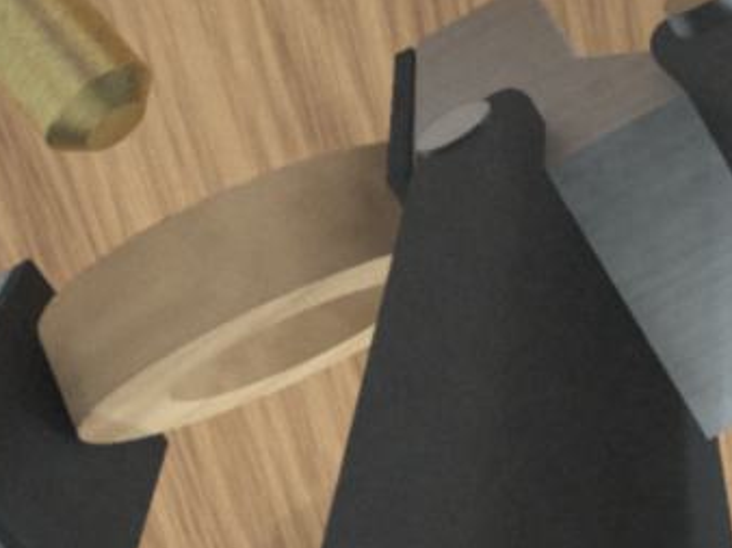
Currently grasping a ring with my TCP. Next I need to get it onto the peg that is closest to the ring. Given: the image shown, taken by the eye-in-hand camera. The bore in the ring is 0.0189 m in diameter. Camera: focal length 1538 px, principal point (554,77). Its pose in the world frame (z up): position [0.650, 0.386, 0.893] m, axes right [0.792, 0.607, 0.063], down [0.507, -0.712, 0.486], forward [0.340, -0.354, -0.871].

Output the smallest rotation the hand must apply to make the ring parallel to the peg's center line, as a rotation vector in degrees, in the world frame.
[-9, 7, 12]
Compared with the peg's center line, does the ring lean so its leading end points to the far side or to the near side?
near side
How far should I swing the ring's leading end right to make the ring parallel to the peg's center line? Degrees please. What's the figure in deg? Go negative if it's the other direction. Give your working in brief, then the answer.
Leading end at (250,244)
10 mm back along its center line: (304,366)
If it were straight, that would be at (336,344)
The difference has a component of 38.6 px left
At about 14.17 px/mm, that's 38.6 / 14.17 = 2.7 mm
Its rear end leans asin(2.7 / 10) = 16° that way, so its leading end points right
=> -16
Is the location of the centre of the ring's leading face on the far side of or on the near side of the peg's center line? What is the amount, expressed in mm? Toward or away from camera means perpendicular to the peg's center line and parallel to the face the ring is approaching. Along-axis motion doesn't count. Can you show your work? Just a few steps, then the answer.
Leading end at (250,244), peg at (116,127)
Gap along the axis ≈ 9.0 mm
Pushed straight on, it lands at (177,157)
Its miss has a component of 62.1 px to the far side
Scale that way ≈ 5.45 px/mm
Offset = 62.1 / 5.45 = 11.4 mm
=> 11.4 mm to the far side
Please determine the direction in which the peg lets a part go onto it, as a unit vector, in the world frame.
[-0.80, 0.00, -0.60]
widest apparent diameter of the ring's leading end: 446 px
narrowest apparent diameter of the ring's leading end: 110 px
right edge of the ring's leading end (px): (446,153)
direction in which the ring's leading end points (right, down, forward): [-0.44, -0.86, 0.26]
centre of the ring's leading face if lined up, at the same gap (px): (196,222)
